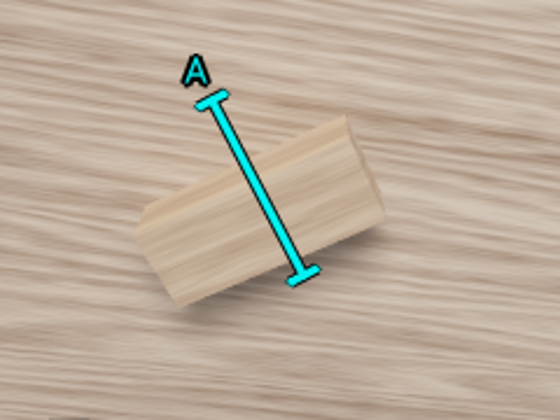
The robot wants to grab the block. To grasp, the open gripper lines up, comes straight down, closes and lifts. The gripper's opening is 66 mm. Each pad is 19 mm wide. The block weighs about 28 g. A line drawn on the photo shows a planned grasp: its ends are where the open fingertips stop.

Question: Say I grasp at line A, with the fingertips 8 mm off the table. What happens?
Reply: It's held firmly, and lifts cleanly.
